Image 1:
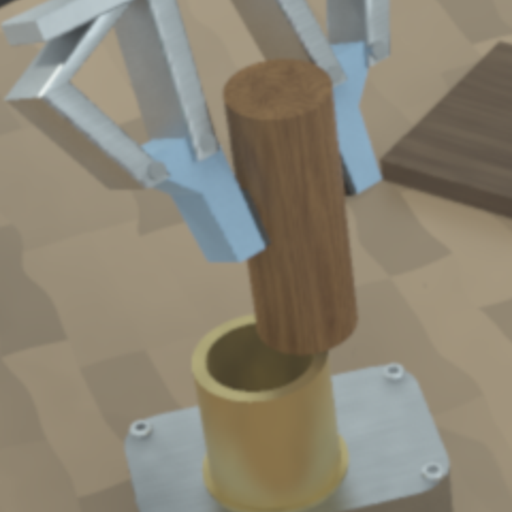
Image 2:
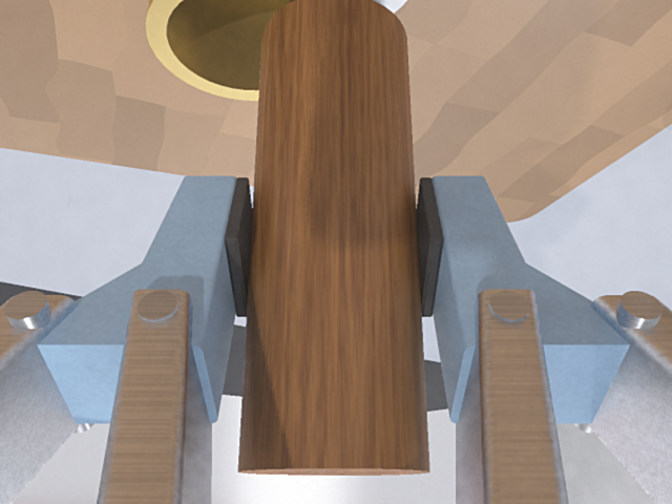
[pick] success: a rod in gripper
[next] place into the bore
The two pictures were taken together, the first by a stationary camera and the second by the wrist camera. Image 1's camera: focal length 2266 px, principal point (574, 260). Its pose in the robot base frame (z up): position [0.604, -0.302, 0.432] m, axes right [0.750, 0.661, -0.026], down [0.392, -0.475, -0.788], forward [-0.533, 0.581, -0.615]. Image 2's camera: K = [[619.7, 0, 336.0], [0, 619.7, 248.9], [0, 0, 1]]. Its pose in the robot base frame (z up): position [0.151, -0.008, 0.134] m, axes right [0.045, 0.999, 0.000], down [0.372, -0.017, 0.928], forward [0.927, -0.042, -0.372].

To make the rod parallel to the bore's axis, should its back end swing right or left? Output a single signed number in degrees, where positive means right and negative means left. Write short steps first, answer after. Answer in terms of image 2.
Leading end at (334, 47)
50 mm back along its center line: (334, 312)
If it were straight, that would be at (334, 312)
The difference has a component of 0.0 px left
At about 6.54 px/mm, that's 0.0 / 6.54 = 0.0 mm
Its back end leans asin(0.0 / 50) = 0° that way
Answer: 0
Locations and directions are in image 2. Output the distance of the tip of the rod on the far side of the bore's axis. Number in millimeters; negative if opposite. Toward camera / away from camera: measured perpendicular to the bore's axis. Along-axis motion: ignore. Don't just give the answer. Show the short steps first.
Image 2: leading end at (334, 47), bore at (244, 44)
Image 1: leading end at (307, 322), bore at (260, 356)
Let g be the gap along the axis, d the offset away from image 2's camera, and s the offset to the right in image 2
s ≈ 16.4 mm
In image 2 it looks -1.3 mm out along the axis: 0.77 g + 0.64 d - 0.06 s = -1.3
In image 1 it looks 7.0 mm out along the axis: 0.77 g - 0.56 d + 0.31 s = 7.0
Solving: g = 1.1 mm, d = -1.9 mm
Answer: -1.9
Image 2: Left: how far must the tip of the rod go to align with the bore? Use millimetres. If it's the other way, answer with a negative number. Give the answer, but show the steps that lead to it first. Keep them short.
Leading end at (334, 47), bore at (244, 44)
Gap along the axis ≈ 1.1 mm
Pushed straight in, it lands at (334, 42)
Its miss has a component of 89.7 px right
Scale that way ≈ 5.48 px/mm
Offset = 89.7 / 5.48 = 16.4 mm
Answer: 16.4
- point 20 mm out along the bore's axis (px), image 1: (251, 295)
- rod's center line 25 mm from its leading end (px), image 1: (297, 246)
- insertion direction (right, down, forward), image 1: [0.03, 0.79, 0.62]
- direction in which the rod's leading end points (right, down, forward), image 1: [0.03, 0.79, 0.62]
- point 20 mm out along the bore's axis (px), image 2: (238, 137)
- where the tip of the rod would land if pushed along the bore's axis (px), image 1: (307, 325)
